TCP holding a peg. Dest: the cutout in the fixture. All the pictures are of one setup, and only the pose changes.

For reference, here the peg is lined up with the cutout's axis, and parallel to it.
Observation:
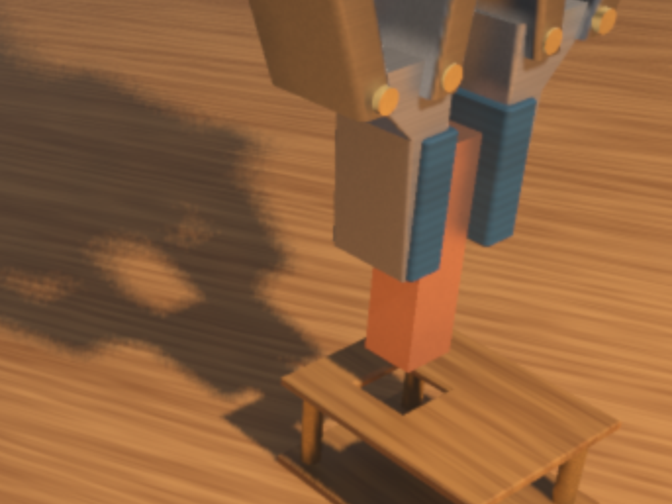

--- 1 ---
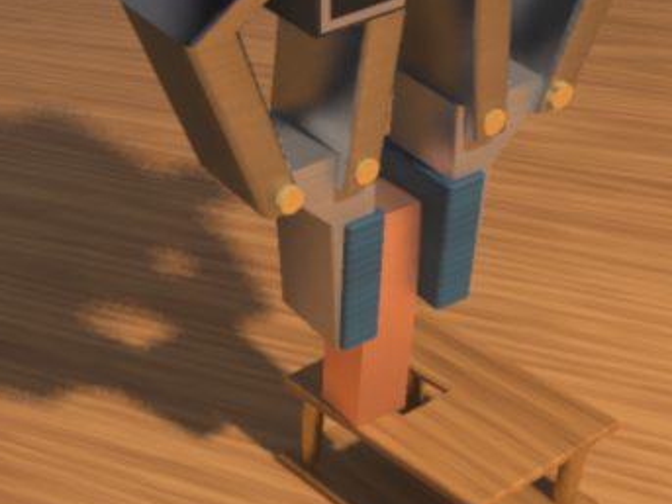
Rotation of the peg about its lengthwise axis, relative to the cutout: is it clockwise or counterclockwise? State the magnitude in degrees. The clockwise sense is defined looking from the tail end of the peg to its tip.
7.2° clockwise

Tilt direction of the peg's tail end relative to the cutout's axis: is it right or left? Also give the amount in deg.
1.1° left

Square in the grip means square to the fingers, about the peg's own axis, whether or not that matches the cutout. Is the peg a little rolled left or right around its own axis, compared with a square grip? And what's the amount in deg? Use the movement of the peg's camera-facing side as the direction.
1.1° right

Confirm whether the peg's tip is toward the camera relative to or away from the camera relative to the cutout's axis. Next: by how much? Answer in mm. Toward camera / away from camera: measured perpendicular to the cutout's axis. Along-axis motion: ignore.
8.1 mm toward
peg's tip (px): (363, 402)
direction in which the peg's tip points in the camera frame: [0.07, 0.77, 0.64]
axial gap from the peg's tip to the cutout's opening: 0.4 mm
